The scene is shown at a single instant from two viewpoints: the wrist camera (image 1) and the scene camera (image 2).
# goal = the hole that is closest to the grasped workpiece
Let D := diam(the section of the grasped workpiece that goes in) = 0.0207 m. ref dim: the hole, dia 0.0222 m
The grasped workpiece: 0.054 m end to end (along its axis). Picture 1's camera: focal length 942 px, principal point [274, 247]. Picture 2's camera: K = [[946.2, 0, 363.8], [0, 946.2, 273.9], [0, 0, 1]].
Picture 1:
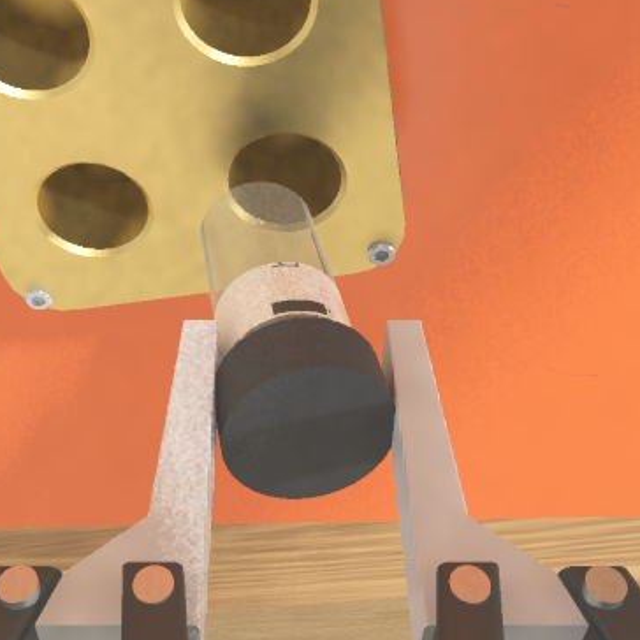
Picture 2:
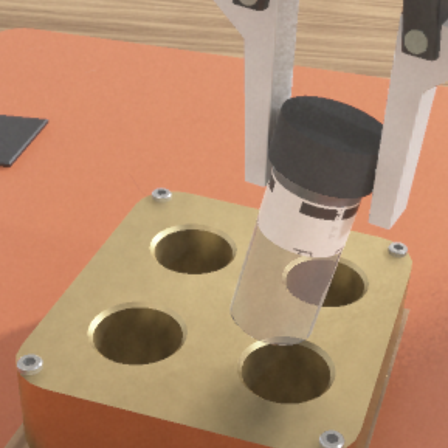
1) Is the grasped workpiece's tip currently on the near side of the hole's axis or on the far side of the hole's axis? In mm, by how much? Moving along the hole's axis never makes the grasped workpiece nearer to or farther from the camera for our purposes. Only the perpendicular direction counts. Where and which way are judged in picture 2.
far side, 2 mm
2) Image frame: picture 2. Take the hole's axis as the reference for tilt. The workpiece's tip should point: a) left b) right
b
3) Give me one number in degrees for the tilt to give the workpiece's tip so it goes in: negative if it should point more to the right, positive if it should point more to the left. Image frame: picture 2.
-11.2°
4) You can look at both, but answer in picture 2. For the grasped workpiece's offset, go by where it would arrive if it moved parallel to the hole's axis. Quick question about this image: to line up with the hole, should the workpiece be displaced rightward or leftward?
It should be displaced rightward.
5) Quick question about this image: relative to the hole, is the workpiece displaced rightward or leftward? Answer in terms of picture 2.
It's displaced leftward.
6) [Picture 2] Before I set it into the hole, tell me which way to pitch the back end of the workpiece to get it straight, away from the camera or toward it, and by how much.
Toward the camera by 3.5°
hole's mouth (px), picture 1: [284, 184]
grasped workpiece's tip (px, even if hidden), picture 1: [255, 228]
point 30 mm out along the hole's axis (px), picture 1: [286, 291]
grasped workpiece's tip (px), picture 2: [270, 320]
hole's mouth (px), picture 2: [286, 368]
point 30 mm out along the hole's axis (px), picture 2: [296, 272]
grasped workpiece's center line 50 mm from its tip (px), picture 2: [332, 139]
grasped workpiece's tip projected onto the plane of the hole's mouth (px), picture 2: [267, 361]
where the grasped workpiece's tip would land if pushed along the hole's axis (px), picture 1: [256, 183]
